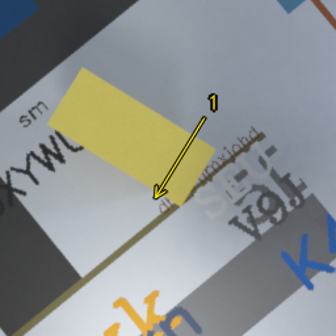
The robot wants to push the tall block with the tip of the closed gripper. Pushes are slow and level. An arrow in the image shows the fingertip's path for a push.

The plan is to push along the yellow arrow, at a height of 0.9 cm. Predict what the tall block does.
It slides, and turns clockwise by about 35° (seen from above).
